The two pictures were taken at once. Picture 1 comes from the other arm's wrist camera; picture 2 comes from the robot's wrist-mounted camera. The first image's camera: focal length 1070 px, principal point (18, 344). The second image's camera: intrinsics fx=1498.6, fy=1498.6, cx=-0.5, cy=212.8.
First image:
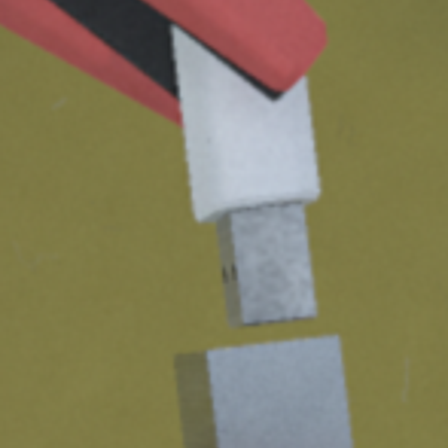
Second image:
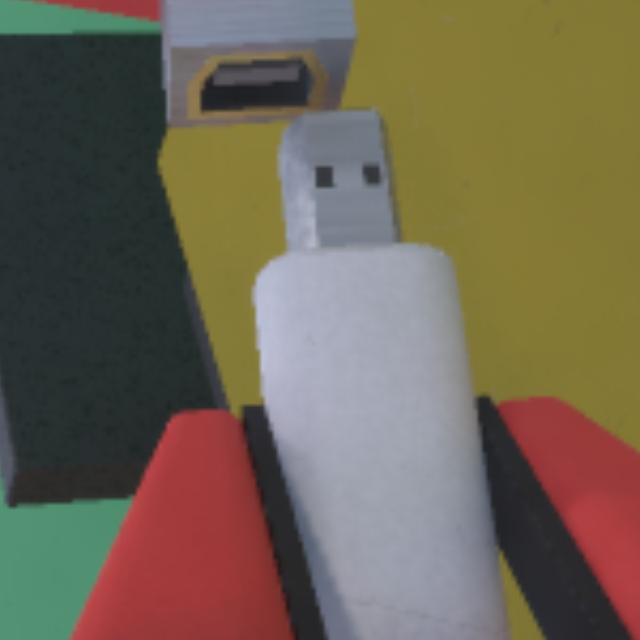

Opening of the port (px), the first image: (250, 345)
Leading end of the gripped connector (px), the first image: (269, 323)
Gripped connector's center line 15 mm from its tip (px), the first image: (252, 182)
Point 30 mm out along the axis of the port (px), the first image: (214, 48)
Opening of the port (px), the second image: (257, 85)
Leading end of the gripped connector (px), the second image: (333, 130)
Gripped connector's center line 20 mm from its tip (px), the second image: (363, 375)
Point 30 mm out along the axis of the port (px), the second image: (295, 470)
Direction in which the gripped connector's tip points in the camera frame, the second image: [-0.02, -0.91, 0.41]
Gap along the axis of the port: 2.1 mm
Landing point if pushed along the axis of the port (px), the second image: (331, 106)
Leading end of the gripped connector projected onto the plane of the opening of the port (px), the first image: (272, 343)

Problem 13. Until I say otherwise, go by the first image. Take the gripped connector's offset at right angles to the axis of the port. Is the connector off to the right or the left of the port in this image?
The right

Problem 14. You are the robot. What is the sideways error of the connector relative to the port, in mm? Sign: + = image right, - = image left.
+2.1 mm

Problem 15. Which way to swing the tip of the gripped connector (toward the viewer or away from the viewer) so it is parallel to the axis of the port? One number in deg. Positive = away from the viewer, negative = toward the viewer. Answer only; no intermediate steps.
0

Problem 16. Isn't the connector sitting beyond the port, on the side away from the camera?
Yes

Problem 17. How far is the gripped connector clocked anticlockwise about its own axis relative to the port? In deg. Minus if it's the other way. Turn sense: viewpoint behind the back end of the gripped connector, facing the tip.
0
